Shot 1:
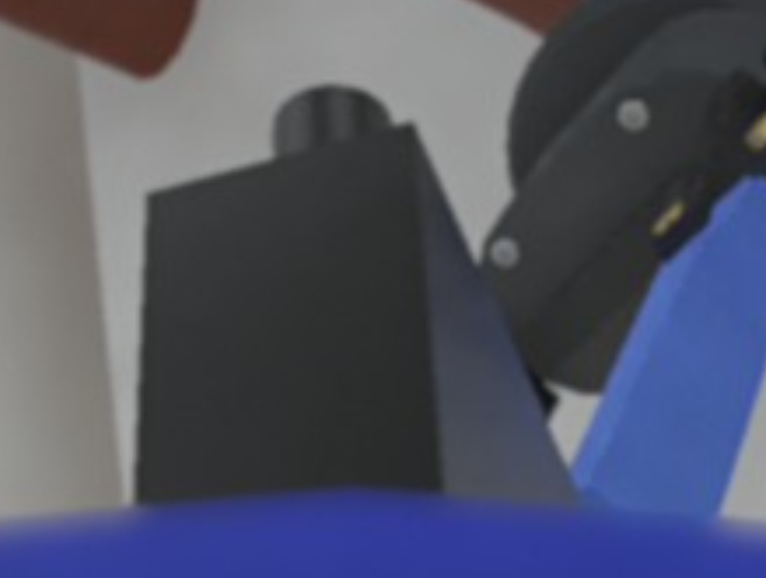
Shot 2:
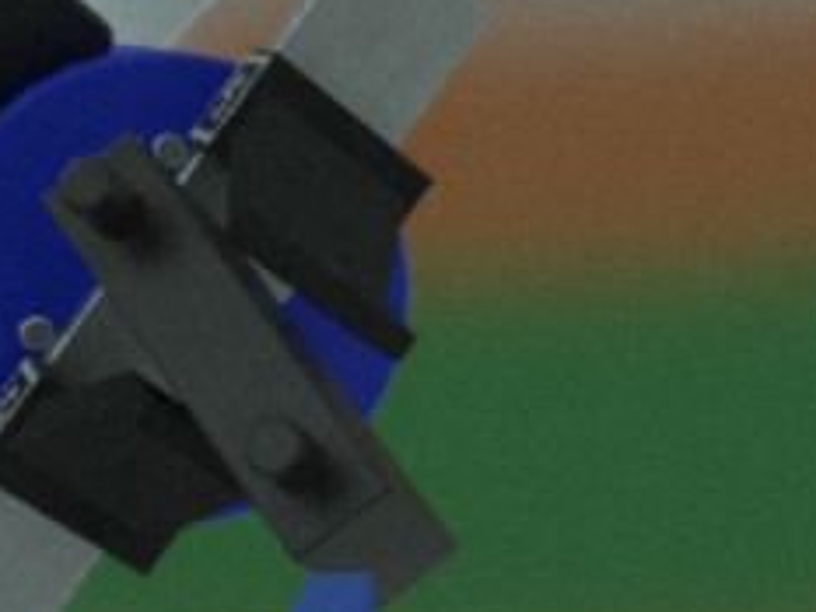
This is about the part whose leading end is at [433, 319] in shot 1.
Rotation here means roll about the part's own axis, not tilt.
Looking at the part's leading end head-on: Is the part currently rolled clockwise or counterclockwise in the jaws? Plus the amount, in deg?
17° clockwise
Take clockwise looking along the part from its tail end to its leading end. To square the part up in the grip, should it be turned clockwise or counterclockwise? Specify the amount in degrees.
17° clockwise
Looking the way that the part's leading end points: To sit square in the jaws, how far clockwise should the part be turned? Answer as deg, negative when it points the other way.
17
